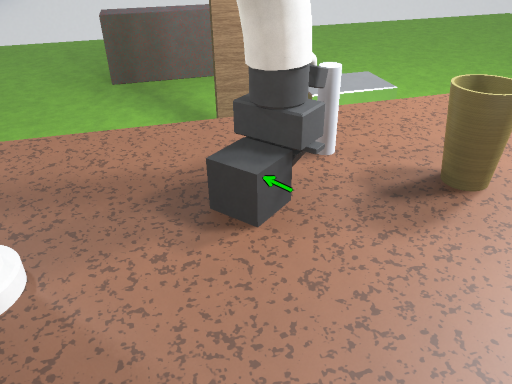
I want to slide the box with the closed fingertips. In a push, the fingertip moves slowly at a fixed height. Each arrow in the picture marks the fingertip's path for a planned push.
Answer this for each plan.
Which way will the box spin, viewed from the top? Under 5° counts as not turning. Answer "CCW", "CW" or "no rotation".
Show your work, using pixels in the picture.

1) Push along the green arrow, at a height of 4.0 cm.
Center of mass: [250, 180]
Path: [290, 189] to [265, 177]
The line of the push goes through the center of mass.
That leaves almost no lever to turn it.
Answer: no rotation
